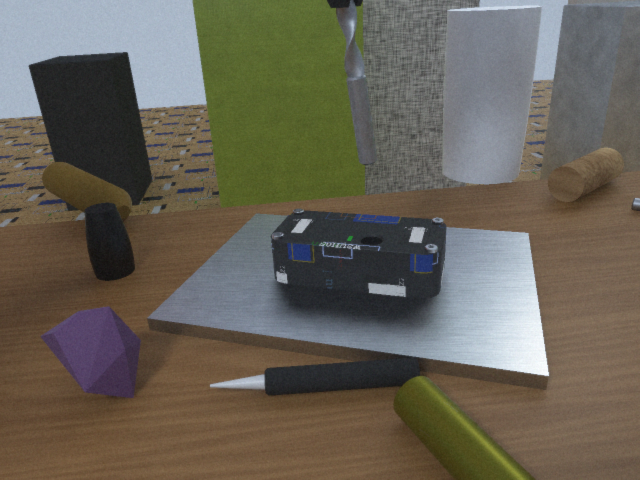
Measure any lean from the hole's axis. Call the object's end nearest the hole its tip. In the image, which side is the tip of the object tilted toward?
Right
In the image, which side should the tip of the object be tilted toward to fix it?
Left
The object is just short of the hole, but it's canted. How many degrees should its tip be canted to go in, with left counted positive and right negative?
+7°
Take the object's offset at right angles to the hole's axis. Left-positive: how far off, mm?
1 mm
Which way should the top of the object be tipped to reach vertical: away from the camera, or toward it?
away
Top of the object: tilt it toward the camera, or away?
Away
